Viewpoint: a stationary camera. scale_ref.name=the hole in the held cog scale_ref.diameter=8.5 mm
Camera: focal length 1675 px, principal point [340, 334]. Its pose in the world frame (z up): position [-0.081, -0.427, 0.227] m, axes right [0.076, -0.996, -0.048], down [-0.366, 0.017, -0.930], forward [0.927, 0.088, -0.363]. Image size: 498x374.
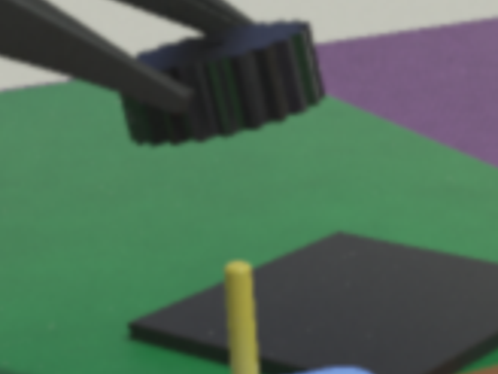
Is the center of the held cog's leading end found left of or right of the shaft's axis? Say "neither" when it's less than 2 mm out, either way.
neither
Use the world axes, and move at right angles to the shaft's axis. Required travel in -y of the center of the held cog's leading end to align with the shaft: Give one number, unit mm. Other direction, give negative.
-0.7
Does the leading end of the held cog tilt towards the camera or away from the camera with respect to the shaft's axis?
towards
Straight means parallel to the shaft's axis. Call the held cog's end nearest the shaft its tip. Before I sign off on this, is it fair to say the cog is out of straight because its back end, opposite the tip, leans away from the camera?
Yes
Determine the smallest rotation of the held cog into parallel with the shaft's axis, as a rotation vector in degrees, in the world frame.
[9, -1, 0]
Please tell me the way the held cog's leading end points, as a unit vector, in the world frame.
[-0.02, -0.16, -0.99]
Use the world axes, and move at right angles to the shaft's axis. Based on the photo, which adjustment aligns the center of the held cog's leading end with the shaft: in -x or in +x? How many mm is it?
Hard to tell from this view: somewhere between 6.0 mm -x and 5.0 mm +x. A closer look or another angle would help.
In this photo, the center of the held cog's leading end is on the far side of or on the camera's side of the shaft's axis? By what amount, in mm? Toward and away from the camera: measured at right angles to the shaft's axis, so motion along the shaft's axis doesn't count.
Unclear from this view: probably between 6.0 mm to the camera's side and 5.0 mm to the far side. I'd look again from closer, or from another side.
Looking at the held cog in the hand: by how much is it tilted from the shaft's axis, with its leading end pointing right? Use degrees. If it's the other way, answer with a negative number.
9
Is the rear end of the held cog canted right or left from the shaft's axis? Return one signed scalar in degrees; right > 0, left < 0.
-9
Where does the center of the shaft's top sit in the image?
[236, 265]
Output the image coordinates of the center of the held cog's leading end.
[228, 116]
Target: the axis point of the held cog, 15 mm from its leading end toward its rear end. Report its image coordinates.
[215, 63]
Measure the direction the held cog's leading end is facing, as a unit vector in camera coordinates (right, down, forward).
[0.21, 0.92, 0.32]
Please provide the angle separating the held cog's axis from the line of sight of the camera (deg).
79
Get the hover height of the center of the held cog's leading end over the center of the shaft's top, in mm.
43.3
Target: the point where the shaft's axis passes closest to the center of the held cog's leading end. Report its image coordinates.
[226, 116]
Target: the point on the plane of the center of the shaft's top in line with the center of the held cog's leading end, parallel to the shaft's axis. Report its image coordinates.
[239, 265]
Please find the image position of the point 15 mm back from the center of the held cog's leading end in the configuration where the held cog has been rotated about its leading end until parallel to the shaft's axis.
[224, 62]
